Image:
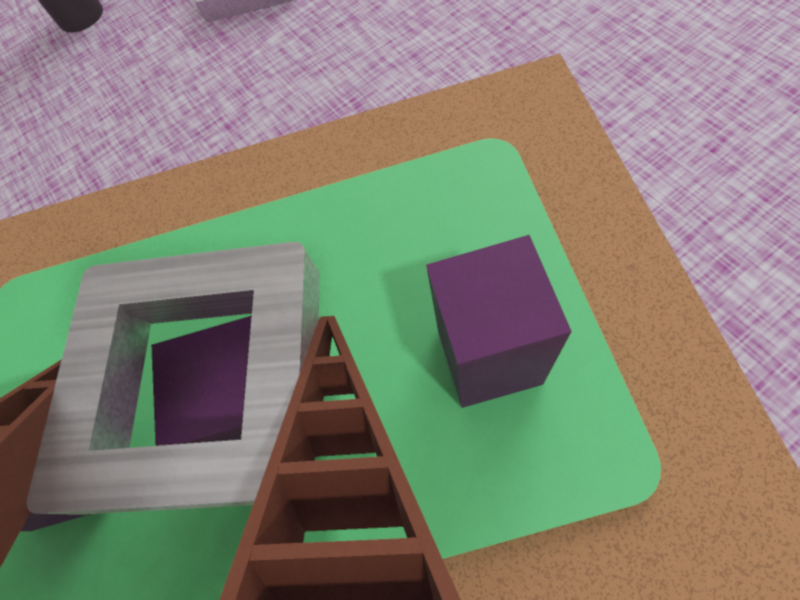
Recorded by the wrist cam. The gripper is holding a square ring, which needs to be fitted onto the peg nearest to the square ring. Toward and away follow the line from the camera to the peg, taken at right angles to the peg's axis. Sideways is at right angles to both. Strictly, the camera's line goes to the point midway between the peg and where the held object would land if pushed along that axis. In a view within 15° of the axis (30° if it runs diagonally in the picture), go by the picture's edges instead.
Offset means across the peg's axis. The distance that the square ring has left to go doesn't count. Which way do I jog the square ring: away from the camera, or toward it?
away
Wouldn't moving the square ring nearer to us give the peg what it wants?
No
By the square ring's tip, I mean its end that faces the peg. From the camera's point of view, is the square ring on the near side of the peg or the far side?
The near side.
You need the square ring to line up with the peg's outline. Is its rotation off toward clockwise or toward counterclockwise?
It's off toward clockwise.
